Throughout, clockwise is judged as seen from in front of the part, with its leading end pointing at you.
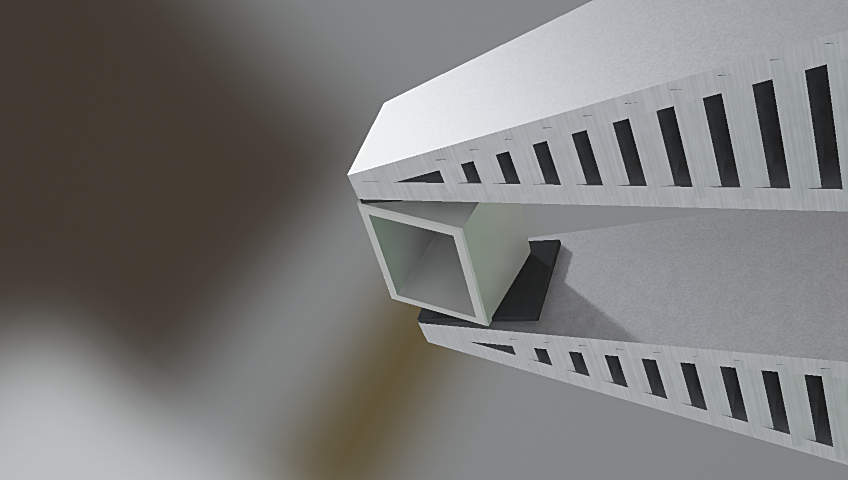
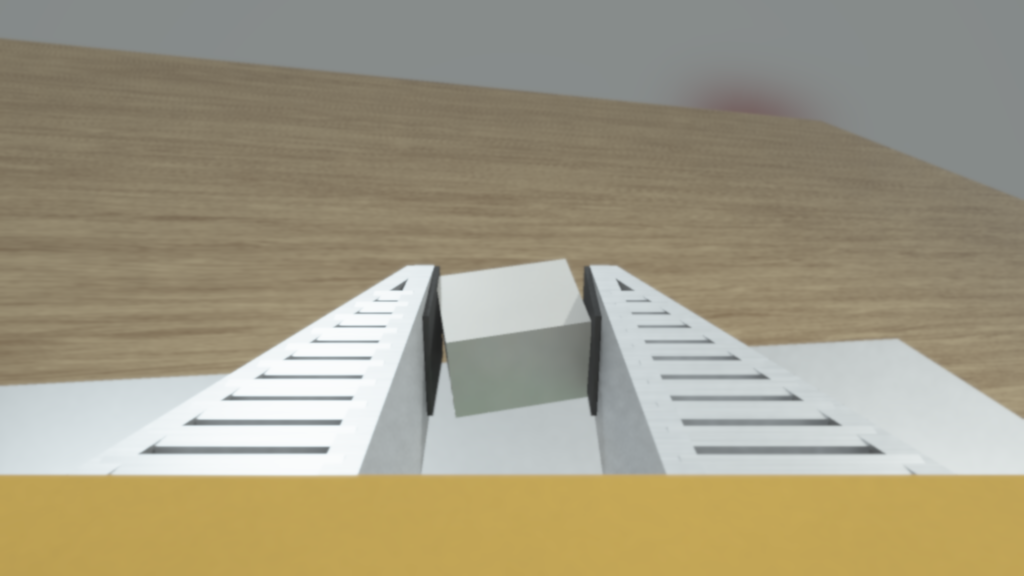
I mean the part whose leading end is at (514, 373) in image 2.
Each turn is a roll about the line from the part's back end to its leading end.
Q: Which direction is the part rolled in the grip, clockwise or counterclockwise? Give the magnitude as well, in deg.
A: Clockwise, 10 degrees
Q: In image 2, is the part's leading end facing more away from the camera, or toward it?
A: Away
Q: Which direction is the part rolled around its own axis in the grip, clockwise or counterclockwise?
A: Clockwise
